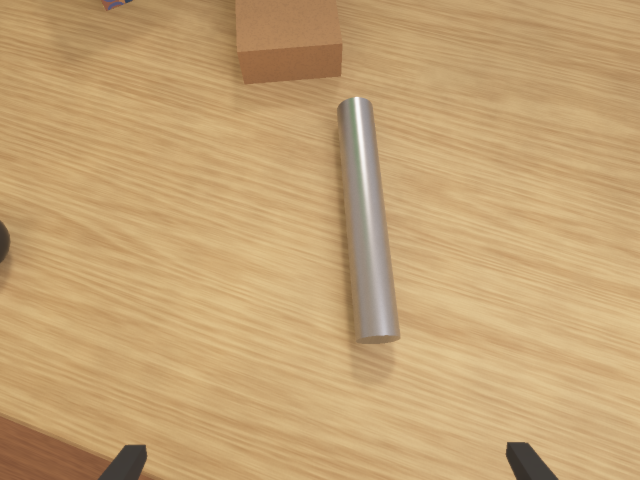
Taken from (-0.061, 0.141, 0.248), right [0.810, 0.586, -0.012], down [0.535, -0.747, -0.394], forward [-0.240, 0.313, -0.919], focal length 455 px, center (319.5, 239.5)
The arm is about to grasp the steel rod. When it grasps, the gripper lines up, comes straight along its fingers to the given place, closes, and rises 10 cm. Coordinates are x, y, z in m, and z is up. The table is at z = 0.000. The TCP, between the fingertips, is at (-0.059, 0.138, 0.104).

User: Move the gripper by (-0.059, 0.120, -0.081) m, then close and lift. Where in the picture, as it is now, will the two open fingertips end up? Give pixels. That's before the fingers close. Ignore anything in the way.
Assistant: (272, 189) and (456, 187)

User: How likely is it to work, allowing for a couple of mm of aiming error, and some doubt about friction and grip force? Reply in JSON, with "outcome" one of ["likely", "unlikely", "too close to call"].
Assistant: {"outcome": "unlikely"}
